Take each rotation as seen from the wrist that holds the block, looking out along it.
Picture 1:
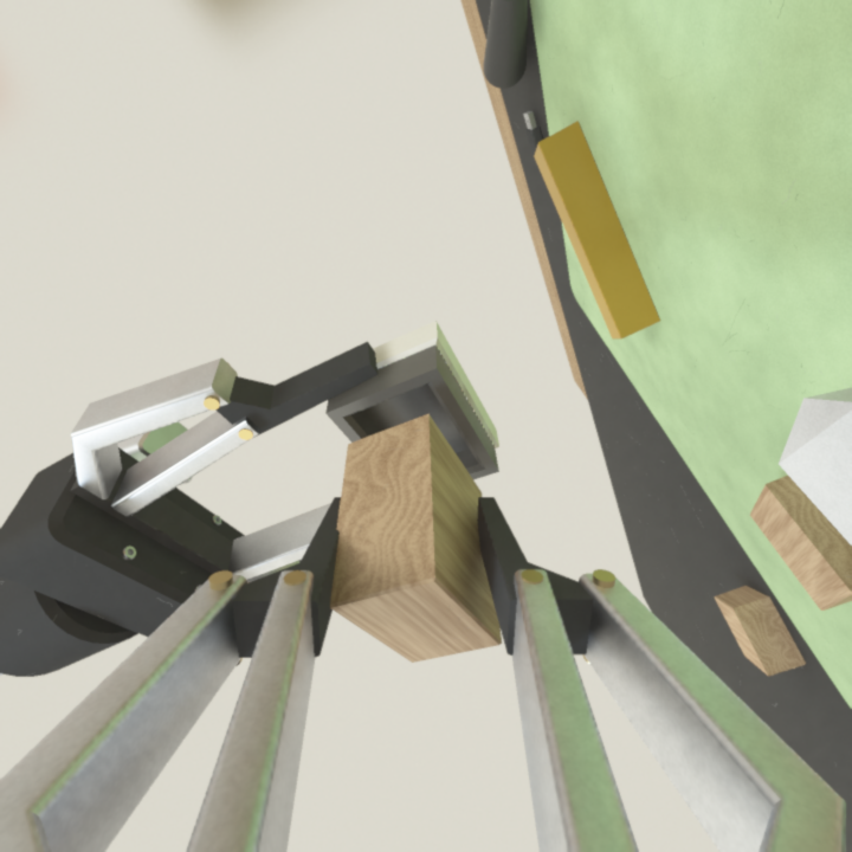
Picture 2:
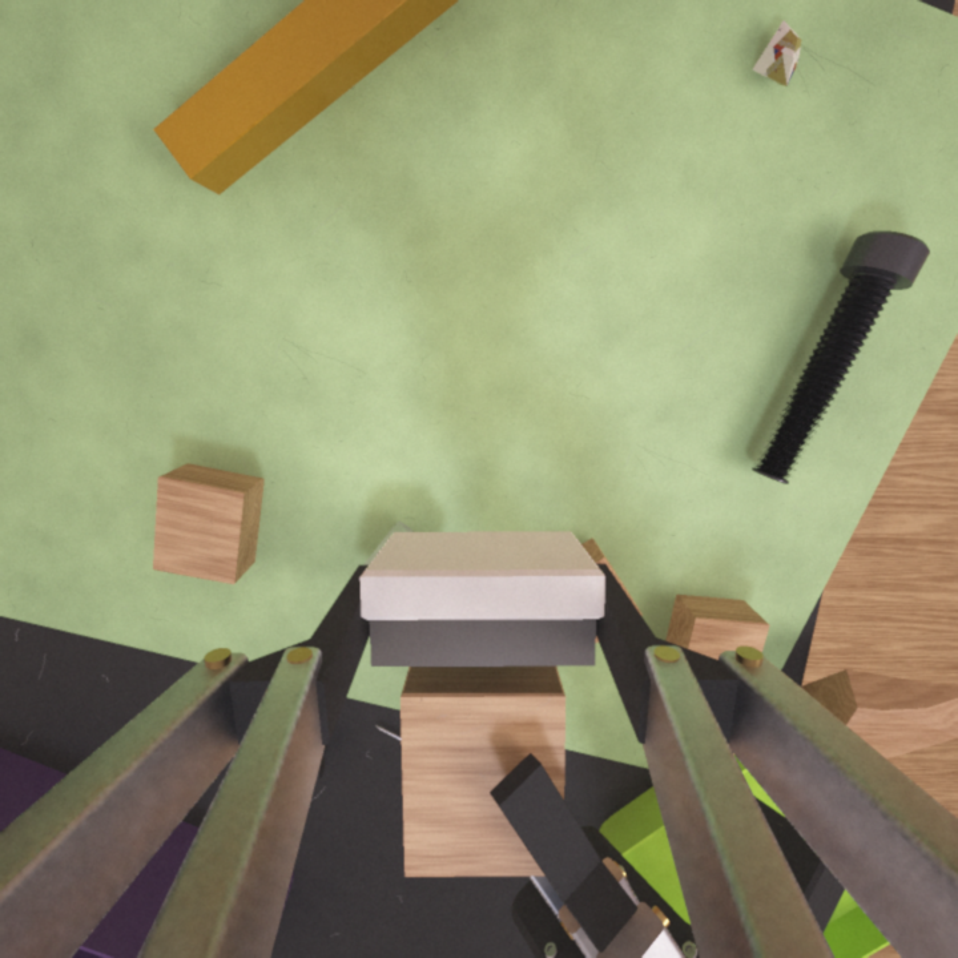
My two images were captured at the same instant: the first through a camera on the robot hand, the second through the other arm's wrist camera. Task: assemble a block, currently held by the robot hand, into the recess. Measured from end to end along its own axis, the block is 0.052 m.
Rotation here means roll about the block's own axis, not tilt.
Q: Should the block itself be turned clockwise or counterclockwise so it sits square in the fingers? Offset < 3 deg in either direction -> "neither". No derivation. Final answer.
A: Clockwise

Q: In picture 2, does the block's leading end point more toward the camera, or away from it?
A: Toward
